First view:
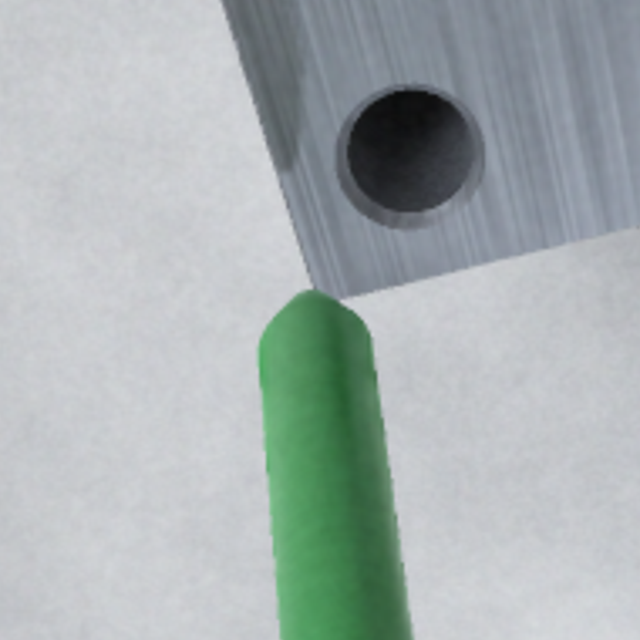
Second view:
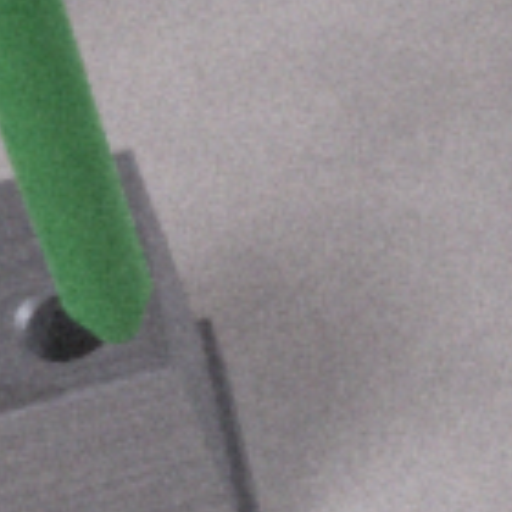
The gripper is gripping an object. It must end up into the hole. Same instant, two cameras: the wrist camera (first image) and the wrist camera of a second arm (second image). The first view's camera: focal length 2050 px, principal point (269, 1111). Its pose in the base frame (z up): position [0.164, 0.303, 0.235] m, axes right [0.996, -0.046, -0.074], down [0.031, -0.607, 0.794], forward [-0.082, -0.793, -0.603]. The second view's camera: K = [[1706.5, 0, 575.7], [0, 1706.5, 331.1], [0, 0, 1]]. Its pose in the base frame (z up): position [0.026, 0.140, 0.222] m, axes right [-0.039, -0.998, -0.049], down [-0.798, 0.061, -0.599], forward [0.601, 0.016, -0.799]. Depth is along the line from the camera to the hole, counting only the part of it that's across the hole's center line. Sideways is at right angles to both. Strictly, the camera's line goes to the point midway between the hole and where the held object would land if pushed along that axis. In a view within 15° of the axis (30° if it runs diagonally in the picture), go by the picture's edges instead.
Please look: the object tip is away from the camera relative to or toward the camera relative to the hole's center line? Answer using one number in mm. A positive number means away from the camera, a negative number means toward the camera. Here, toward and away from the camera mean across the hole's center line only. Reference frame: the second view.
-12
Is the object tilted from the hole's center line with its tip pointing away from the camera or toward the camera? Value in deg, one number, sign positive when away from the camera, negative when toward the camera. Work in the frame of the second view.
-6
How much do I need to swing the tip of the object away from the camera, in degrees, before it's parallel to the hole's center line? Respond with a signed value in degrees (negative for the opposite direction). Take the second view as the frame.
6
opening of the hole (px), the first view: (409, 159)
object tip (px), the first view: (310, 313)
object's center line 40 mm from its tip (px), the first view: (341, 594)
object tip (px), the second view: (119, 329)
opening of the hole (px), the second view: (67, 320)
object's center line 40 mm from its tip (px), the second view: (26, 56)
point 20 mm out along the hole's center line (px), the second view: (18, 216)
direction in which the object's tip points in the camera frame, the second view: [0.04, 0.69, 0.72]
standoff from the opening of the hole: 9 mm
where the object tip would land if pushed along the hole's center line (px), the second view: (137, 371)
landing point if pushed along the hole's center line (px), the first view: (316, 262)
